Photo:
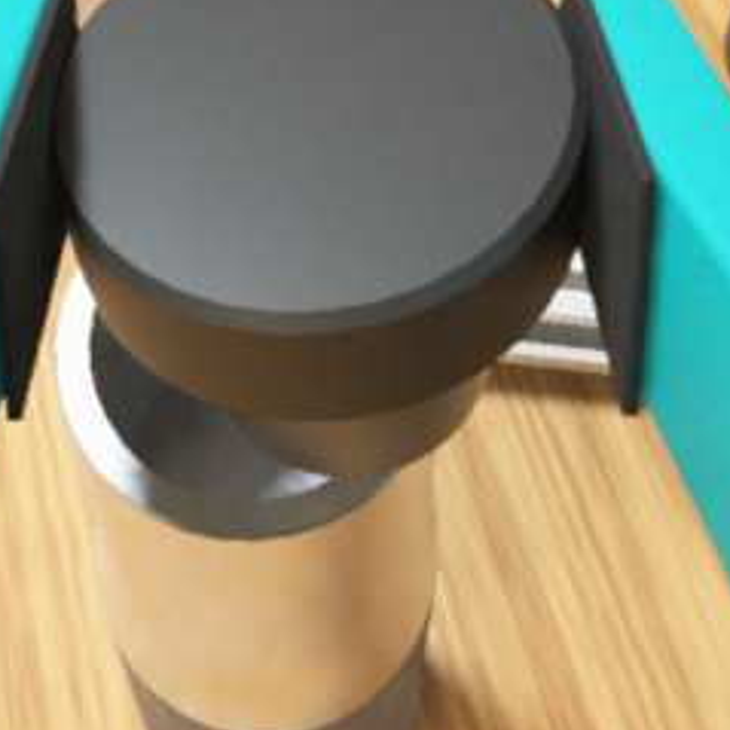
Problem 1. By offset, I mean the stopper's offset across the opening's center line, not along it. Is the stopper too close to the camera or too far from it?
Too close

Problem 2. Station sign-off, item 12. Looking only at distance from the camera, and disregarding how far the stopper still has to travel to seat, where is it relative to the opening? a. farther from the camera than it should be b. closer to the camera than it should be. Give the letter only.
b

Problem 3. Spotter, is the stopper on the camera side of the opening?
Yes

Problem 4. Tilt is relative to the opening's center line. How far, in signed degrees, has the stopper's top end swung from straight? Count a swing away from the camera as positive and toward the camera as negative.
+7°

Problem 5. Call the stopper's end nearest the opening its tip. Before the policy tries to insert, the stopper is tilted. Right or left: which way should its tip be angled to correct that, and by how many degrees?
Left, 5 degrees

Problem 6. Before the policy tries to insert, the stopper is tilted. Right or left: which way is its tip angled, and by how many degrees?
Right, 5 degrees

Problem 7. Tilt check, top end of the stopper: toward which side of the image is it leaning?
Left

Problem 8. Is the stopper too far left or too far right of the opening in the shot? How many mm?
Right, 8.8 mm

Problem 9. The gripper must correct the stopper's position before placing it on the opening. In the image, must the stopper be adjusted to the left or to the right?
To the left
